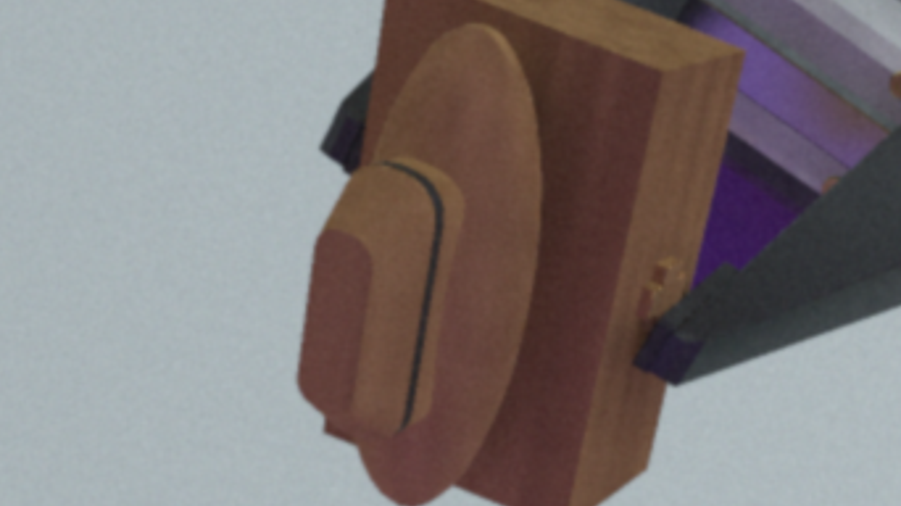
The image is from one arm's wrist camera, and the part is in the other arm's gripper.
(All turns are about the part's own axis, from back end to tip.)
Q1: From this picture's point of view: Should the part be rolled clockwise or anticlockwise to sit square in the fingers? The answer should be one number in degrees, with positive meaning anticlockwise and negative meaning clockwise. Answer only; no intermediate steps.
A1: -17

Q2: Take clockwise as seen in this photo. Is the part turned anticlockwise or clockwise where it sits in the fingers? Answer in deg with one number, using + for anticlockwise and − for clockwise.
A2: 17
